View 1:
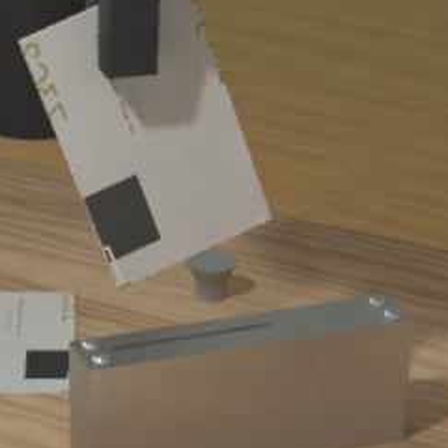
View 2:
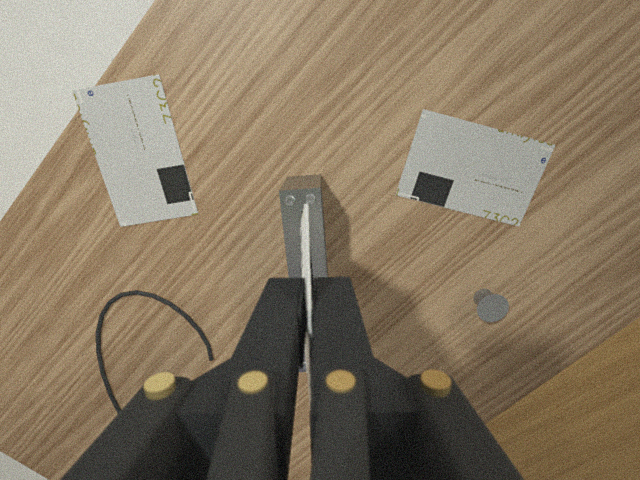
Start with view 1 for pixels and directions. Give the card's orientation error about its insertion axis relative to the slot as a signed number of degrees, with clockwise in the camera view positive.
3°
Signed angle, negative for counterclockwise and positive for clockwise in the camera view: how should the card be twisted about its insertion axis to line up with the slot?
-3°
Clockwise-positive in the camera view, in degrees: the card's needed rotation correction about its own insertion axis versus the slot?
-3°
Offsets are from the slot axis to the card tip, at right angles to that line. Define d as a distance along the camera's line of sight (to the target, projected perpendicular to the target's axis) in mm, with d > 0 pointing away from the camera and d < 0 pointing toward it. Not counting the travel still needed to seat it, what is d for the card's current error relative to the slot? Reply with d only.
-1.7
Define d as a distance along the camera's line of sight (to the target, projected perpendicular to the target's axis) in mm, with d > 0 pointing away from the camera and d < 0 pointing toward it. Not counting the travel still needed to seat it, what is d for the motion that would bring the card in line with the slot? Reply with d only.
1.7
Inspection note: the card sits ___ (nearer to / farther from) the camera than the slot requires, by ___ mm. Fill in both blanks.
Nearer to, 1.7 mm
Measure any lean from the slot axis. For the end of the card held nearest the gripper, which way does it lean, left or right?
left
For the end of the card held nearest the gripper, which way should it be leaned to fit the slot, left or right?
right
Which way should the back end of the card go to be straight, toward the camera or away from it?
Away from the camera, by 2°.
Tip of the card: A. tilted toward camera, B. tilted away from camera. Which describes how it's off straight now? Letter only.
B
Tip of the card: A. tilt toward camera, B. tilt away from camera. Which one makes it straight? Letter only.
A
